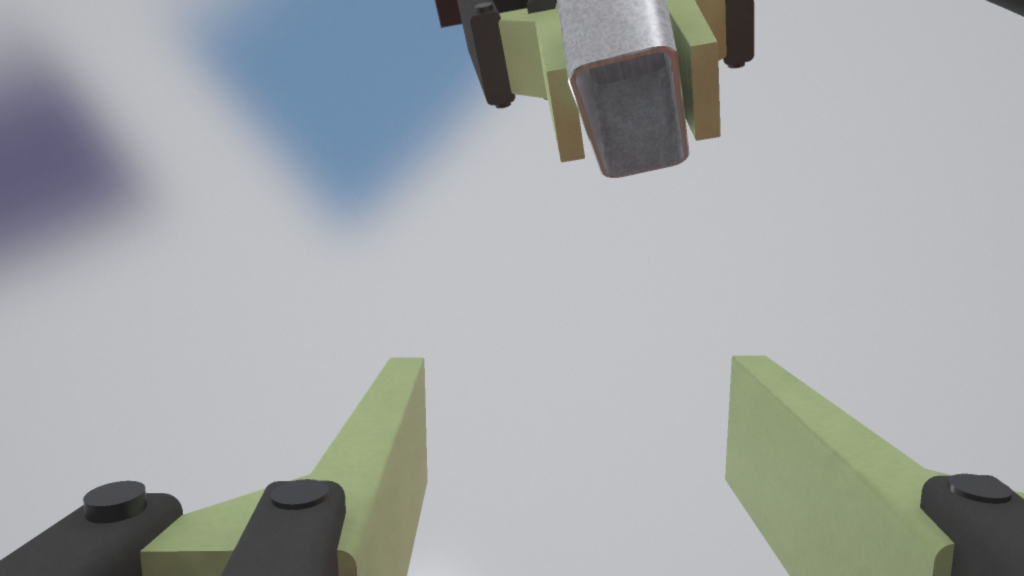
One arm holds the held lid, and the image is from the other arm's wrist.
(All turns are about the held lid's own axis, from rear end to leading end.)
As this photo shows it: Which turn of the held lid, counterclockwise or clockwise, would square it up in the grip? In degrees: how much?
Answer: Clockwise, 7°

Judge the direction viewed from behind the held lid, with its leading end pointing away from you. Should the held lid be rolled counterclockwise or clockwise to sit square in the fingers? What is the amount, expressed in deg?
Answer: Counterclockwise, 7°
